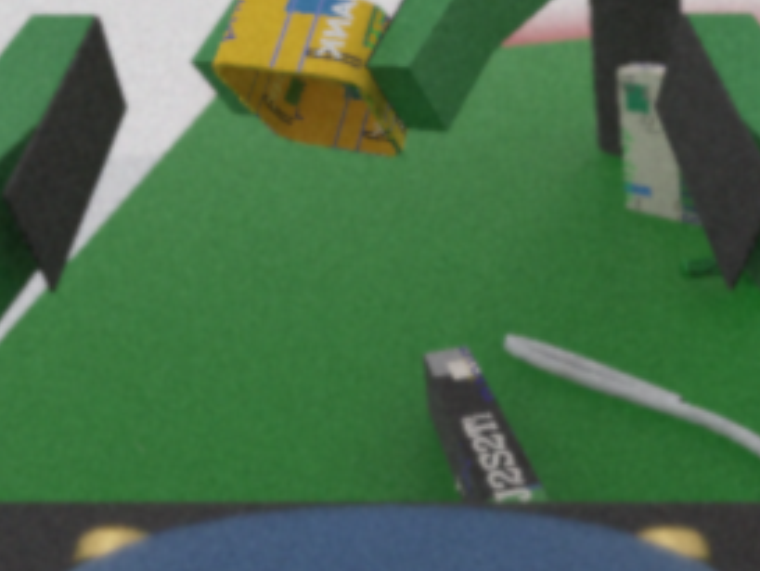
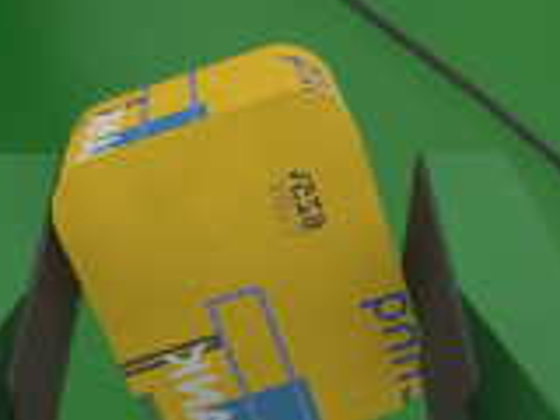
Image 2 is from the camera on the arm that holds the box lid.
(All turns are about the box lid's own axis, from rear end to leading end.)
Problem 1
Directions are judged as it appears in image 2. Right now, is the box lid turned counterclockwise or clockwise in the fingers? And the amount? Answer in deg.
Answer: 18° counterclockwise
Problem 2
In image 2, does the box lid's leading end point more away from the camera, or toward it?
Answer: Away
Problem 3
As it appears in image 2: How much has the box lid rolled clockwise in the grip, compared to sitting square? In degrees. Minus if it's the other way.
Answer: -18
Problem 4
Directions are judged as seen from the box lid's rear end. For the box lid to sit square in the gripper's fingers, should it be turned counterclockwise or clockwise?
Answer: Clockwise
